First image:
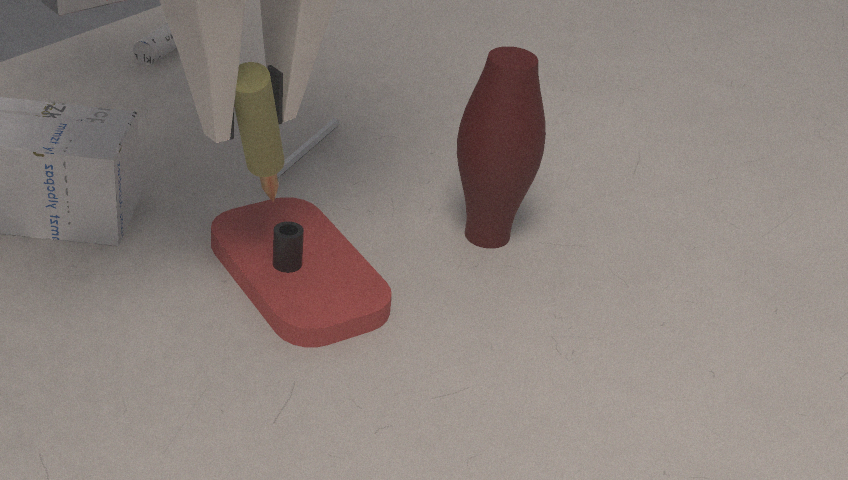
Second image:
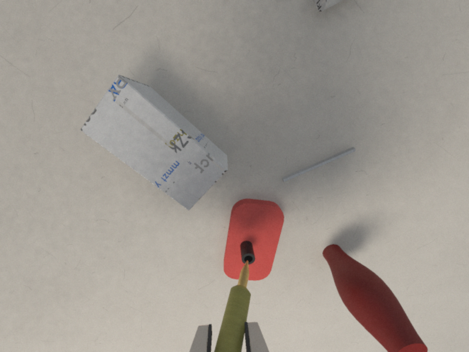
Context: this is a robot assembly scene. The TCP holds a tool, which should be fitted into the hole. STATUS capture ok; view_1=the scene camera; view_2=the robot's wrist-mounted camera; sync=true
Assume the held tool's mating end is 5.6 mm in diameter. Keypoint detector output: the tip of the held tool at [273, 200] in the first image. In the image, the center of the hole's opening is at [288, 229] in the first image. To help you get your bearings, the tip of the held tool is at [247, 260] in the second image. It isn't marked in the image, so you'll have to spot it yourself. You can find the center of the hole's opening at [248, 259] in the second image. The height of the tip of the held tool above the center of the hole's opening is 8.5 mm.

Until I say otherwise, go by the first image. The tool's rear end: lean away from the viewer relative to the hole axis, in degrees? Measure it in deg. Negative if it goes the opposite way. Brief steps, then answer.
If it were straight, the tool would be seen about 56° from end-on
It's seen about 37° from end-on
Its rear end leans 56 - 37 = 19° toward the viewer, so its tip points away from the viewer
So: -19
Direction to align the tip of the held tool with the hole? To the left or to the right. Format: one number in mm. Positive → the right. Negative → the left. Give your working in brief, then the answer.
Tip at [273, 200], hole at [288, 229]
Gap along the axis ≈ 8.5 mm
Pushed straight in, it lands at [272, 222]
Its miss has a component of 16.4 px to the left
Scale that way ≈ 3.05 px/mm
Offset = 16.4 / 3.05 = 5.4 mm
So: 5.4
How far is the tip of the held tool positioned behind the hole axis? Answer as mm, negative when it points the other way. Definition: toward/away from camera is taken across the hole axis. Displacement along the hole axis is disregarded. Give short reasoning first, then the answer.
The first image: tip at [273, 200], hole at [288, 229]
The second image: tip at [247, 260], hole at [248, 259]
Let g be the gap along the axis, d the offset away from the first image's camera, and s the offset to the right in the first image
s ≈ -5.4 mm
In the first image it looks 9.4 mm out along the axis: 0.82 g + 0.57 d = 9.4
In the second image it looks 1.0 mm out along the axis: 0.69 g - 0.51 d + 0.51 s = 1.0
Solving: g = 8.5 mm, d = 4.2 mm
So: 4.2
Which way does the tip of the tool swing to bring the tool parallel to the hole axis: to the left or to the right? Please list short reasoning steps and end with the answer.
Tip at [273, 200]
50 mm back along its center line: [253, 100]
If it were straight, that would be at [276, 64]
The difference has a component of 21.3 px to the left
At about 3.36 px/mm, that's 21.3 / 3.36 = 6.3 mm
Its rear end leans asin(6.3 / 50) = 7° that way, so its tip points to the right
So: Left
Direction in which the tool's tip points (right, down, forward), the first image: [0.02, 0.57, 0.82]
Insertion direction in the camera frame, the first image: [-0.09, 0.82, 0.57]
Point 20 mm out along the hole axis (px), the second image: [252, 283]
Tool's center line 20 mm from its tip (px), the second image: [240, 291]
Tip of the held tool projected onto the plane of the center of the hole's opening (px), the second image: [246, 251]
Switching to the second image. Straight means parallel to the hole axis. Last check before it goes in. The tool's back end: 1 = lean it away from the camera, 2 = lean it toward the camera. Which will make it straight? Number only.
2
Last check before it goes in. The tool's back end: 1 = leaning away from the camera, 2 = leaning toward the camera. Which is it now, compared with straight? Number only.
1
